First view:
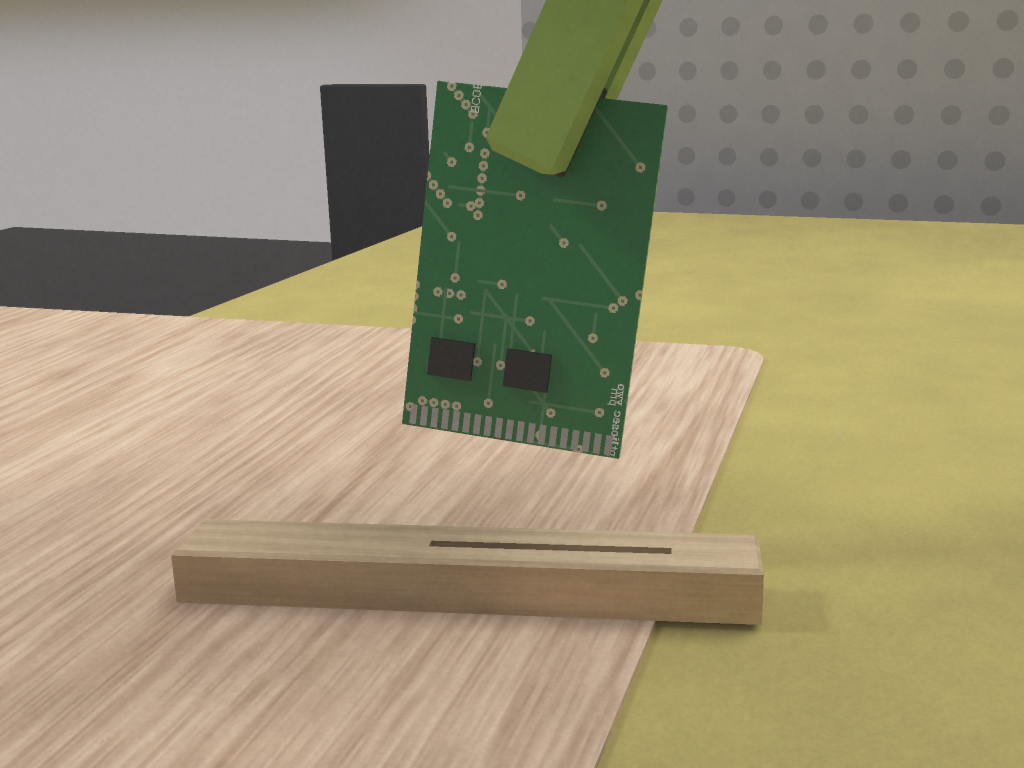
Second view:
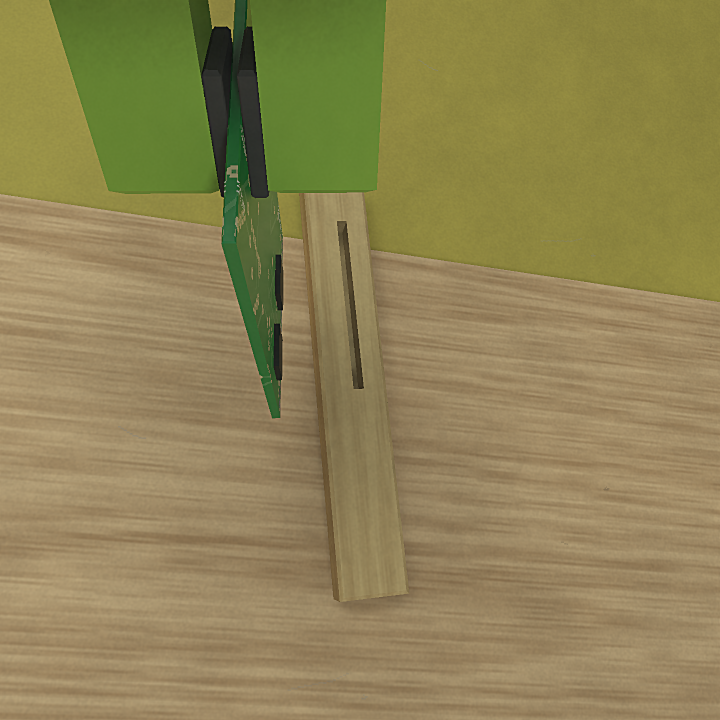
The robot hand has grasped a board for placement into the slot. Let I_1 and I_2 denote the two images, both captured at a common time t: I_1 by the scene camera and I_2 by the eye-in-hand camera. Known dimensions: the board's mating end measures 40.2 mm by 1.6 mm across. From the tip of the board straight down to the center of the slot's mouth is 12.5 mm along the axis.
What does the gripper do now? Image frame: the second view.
Tilt the board's top 10° to the right and 4° toward the viewer, pivoting on its tip. Turn it 5° anticlockwise, as seen from its top. Move the board 13.0 mm to the right and 15.1 mm away from the viewer. Then guide it straight in.
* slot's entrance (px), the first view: (549, 547)
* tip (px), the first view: (509, 440)
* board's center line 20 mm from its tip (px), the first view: (522, 331)
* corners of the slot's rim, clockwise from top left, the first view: (431, 540), (671, 547), (671, 553), (428, 546)
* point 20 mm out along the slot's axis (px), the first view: (547, 435)
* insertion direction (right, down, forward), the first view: [0.03, 0.96, 0.29]
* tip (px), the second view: (277, 323)
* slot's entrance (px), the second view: (349, 302)
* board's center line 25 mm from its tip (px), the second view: (266, 258)
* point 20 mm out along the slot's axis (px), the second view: (366, 266)
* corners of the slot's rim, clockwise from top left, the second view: (336, 221), (346, 221), (363, 388), (353, 389)
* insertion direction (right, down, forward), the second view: [-0.18, 0.27, 0.94]
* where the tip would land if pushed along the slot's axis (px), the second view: (274, 341)
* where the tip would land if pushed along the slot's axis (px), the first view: (511, 504)

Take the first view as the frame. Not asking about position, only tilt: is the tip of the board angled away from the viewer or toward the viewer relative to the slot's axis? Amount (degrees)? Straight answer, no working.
7° toward

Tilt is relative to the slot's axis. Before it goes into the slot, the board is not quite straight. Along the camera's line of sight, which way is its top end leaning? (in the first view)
Away from the camera
